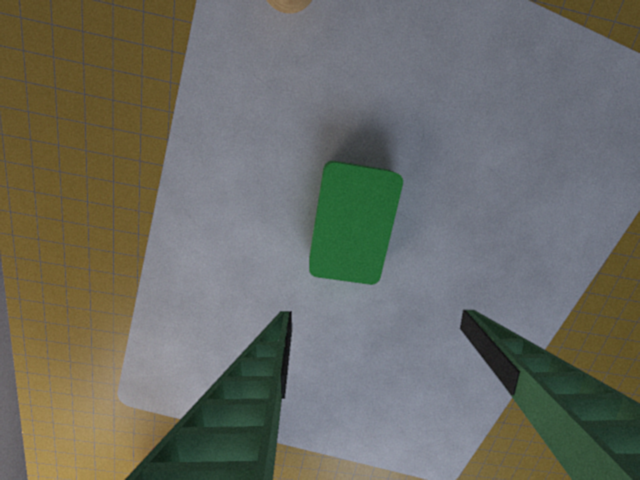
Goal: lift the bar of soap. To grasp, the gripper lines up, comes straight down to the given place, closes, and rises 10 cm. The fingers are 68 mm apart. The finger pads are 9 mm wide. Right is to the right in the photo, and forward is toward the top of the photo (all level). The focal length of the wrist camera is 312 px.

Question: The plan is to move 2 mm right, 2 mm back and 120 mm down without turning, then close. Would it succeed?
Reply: Yes
